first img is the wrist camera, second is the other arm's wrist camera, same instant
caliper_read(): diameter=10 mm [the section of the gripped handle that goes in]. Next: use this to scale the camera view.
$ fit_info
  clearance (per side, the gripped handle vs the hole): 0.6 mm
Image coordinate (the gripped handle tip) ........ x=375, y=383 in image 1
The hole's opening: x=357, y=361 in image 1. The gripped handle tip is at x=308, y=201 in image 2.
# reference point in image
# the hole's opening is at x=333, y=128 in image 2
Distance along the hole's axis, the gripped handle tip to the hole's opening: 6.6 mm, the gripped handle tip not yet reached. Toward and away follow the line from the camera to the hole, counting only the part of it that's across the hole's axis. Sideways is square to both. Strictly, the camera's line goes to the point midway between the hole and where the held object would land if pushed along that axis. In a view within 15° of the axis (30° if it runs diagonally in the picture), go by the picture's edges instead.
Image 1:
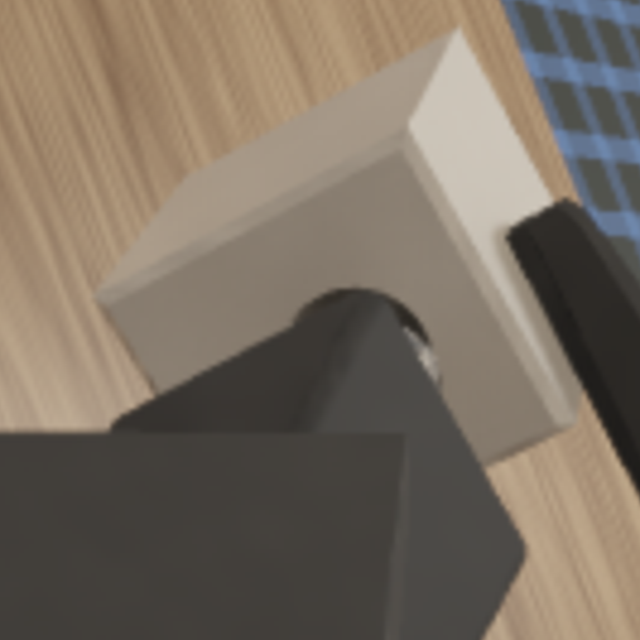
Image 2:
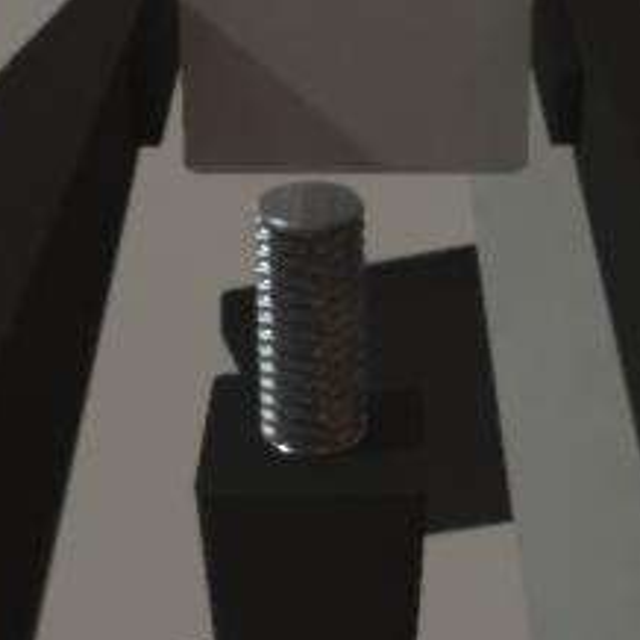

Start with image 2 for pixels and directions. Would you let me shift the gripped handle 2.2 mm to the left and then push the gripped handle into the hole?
Not yet. That move goes the wrong way. Move the gripped handle 2.2 mm to the right. Then slide it straight in.

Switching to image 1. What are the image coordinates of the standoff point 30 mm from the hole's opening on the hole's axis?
x=290, y=515

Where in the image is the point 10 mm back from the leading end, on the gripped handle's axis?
x=351, y=428

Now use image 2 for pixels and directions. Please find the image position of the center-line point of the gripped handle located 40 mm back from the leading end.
x=317, y=591

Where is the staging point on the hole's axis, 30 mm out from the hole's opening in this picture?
x=336, y=439

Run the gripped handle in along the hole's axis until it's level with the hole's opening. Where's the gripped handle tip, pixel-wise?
x=307, y=130

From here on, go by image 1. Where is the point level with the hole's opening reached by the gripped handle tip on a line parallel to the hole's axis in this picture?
x=387, y=353

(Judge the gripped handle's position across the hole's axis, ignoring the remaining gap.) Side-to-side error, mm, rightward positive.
1.8 mm

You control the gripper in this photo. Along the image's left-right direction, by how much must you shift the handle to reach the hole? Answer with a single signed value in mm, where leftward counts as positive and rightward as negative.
+1.8 mm
